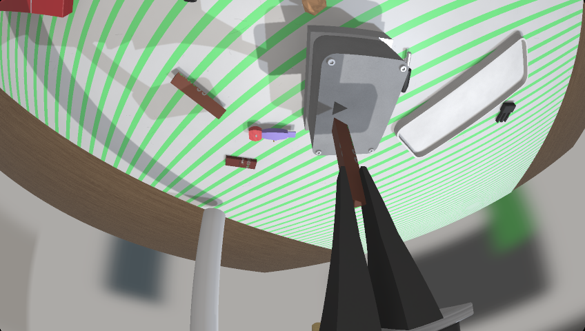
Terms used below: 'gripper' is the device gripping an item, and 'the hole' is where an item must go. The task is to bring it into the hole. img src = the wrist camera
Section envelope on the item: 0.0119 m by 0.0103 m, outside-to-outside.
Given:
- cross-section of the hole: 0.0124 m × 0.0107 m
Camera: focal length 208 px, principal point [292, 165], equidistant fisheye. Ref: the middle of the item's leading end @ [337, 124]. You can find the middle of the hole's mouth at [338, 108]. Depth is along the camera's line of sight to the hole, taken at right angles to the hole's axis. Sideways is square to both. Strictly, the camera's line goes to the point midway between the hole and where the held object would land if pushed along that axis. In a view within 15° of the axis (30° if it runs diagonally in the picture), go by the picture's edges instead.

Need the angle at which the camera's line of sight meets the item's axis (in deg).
41
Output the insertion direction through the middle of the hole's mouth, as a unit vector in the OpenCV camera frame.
[-0.06, -0.81, 0.59]
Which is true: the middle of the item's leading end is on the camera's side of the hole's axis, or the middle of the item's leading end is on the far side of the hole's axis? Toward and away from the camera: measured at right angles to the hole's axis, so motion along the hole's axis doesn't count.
Far side
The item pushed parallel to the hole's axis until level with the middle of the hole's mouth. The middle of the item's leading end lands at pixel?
[334, 112]
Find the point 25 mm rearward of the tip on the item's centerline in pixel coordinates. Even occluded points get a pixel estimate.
[344, 151]
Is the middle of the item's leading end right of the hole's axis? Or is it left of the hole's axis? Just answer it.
Left
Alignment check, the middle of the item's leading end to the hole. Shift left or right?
Right
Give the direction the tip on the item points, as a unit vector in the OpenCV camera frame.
[0.00, -0.77, 0.64]
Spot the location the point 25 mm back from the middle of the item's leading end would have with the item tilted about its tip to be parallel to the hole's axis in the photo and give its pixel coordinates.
[346, 152]
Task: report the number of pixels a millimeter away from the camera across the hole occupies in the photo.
1.1
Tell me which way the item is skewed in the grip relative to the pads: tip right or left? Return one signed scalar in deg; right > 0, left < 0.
0
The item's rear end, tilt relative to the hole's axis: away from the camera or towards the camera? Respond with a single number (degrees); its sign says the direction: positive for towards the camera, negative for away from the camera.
5
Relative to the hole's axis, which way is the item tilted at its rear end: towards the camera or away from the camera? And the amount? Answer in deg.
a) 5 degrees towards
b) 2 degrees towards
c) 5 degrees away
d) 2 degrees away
a
